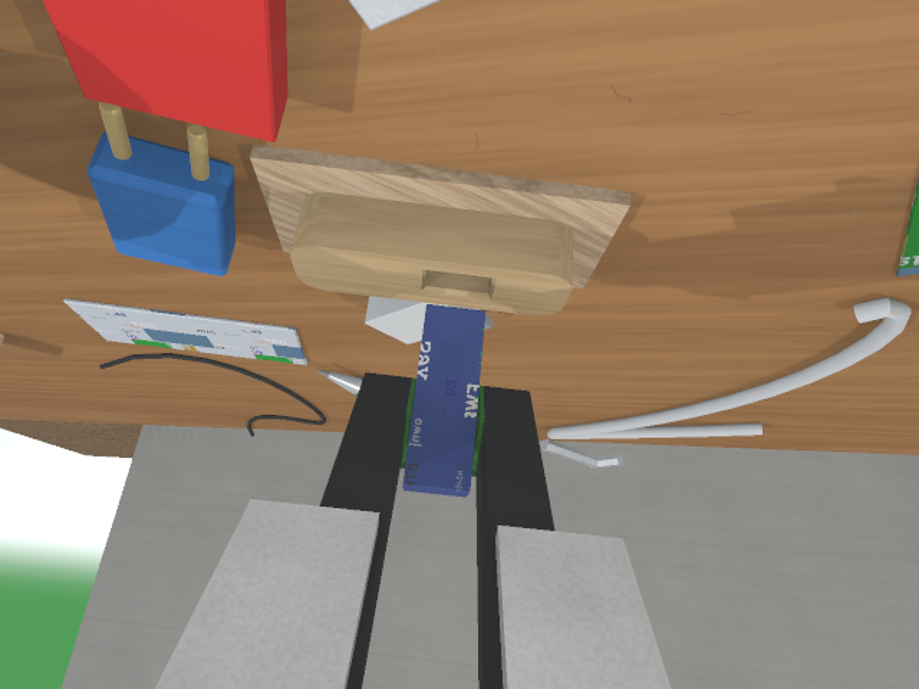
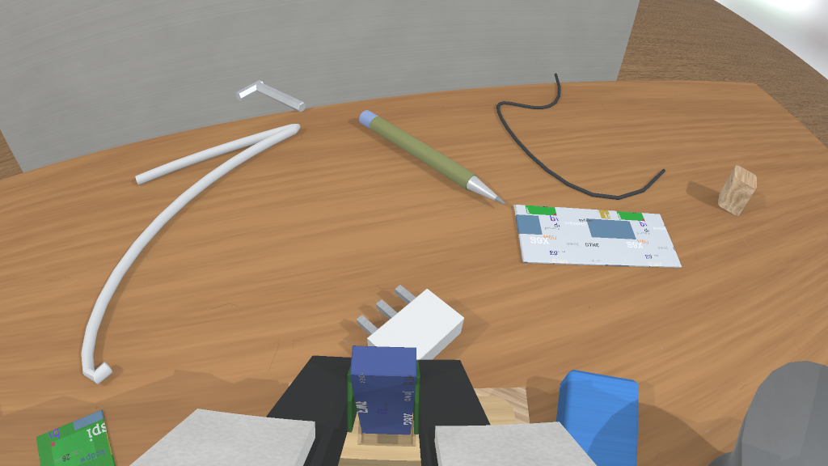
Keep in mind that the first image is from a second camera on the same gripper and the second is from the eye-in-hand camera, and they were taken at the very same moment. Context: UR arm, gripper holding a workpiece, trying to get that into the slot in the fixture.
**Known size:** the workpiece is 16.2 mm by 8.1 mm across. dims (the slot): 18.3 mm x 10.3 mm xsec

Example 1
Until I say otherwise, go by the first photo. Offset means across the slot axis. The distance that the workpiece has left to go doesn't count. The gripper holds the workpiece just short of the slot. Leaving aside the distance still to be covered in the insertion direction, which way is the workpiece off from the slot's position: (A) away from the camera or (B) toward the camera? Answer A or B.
B
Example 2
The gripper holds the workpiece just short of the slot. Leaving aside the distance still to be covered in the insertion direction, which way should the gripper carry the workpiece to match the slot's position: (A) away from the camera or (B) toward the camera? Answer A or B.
A
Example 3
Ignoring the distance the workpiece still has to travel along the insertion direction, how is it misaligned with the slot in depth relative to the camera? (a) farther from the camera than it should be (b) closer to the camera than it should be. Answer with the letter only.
b
